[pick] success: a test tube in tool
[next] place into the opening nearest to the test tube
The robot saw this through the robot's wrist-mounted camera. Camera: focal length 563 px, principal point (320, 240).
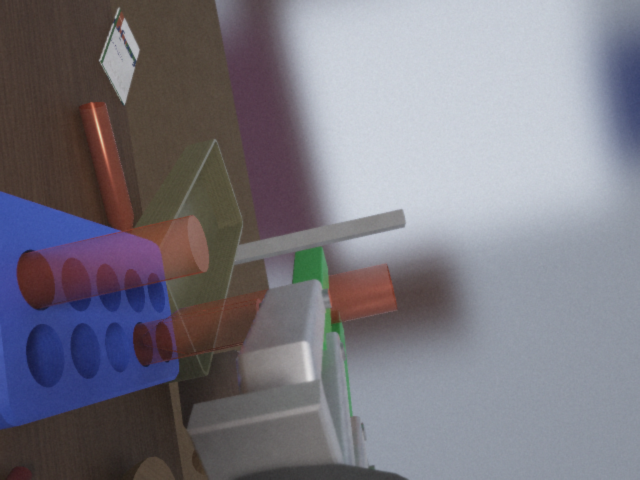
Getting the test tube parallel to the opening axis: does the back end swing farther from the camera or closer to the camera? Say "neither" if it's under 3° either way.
neither
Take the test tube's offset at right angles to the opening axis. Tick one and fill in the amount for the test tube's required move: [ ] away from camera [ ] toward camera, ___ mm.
Away from camera, 2.0 mm
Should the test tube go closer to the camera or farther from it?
Farther
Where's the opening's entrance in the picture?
(117, 347)
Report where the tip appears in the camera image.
(145, 340)
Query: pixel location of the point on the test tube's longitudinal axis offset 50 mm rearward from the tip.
(289, 308)
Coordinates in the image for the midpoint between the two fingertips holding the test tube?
(320, 293)
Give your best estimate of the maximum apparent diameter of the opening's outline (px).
50 px
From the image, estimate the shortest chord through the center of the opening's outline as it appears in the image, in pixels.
23 px
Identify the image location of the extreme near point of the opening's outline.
(105, 349)
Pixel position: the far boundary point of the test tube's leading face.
(147, 339)
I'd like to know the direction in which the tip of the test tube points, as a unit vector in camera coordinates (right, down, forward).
[-0.97, 0.22, 0.07]
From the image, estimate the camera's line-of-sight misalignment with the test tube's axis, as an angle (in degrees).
67°
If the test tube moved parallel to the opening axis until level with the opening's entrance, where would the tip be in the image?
(114, 346)
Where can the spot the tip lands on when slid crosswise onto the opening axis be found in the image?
(147, 340)
